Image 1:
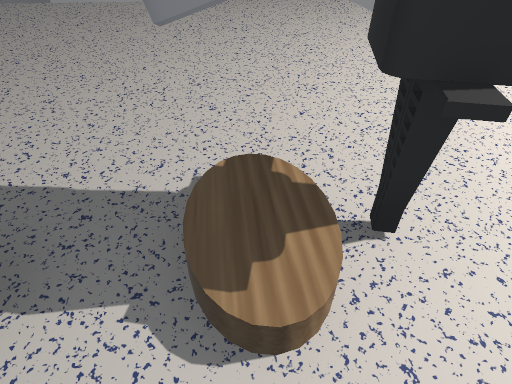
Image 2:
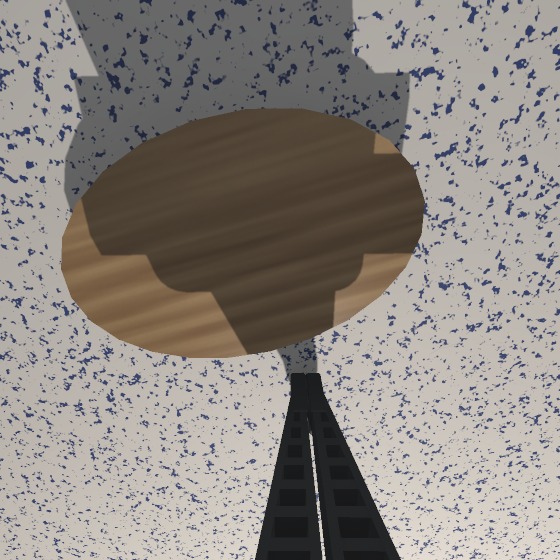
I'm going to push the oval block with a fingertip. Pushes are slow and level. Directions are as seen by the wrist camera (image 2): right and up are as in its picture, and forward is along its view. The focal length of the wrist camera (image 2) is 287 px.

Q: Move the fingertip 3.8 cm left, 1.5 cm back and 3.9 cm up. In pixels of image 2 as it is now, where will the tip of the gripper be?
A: (213, 299)

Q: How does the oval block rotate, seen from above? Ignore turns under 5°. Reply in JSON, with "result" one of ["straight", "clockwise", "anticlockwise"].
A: {"result": "clockwise"}
